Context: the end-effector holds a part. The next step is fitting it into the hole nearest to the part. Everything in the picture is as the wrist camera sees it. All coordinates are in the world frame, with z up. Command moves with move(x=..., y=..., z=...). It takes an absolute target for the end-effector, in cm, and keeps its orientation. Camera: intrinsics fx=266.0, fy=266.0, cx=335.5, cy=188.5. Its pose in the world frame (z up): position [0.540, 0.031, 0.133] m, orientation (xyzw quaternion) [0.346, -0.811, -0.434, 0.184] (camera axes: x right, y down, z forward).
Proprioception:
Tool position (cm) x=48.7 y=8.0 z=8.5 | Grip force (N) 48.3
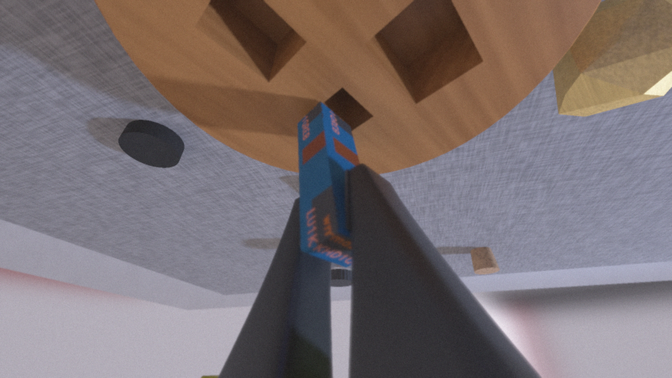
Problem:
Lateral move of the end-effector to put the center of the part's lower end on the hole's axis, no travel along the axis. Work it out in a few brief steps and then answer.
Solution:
Now at x=48.7 y=8.0 z=8.5
Move by x=-0.3 y=-0.9 z=0.0
x: 48.7 - 0.3 = 48.4
y: 8.0 - 0.9 = 7.1
z: 8.5 + 0.0 = 8.5
Answer: move(x=48.4, y=7.1, z=8.5)
